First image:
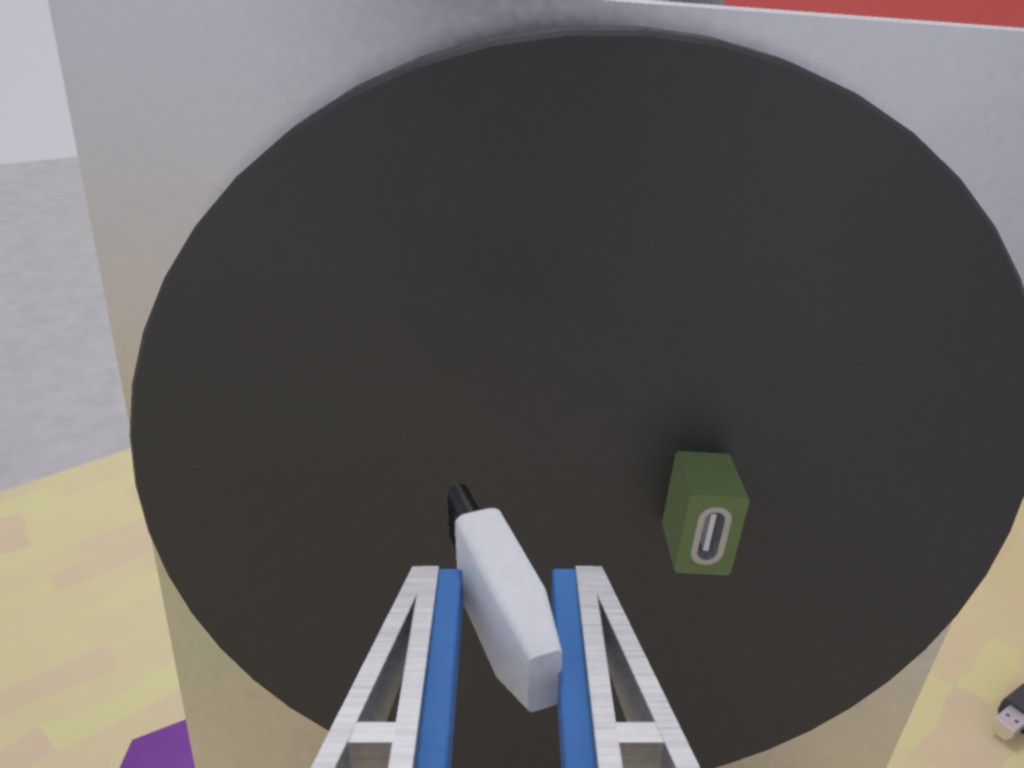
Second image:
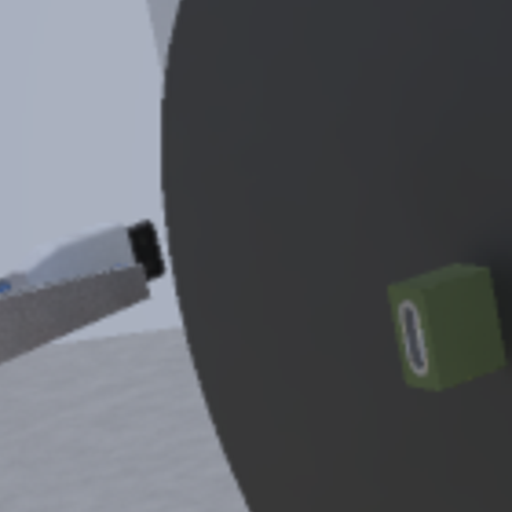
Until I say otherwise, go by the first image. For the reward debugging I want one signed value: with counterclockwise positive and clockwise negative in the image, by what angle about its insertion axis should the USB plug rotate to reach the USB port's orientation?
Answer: -4°
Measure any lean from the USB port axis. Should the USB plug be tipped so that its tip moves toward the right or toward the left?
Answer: Its tip should move toward the right.
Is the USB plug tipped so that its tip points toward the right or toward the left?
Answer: Its tip points toward the left.
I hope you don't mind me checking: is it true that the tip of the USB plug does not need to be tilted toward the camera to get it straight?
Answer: Yes
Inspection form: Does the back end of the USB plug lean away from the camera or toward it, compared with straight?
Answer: The back end leans 4° away from the camera.
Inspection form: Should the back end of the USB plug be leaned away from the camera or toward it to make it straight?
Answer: The back end should be leaned 4° toward the camera.
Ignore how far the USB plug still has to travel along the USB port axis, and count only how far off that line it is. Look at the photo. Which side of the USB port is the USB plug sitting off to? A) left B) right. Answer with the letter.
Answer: A
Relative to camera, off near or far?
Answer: Near
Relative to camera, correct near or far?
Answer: Far
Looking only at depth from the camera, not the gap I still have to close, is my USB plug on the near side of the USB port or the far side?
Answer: It's on the near side.
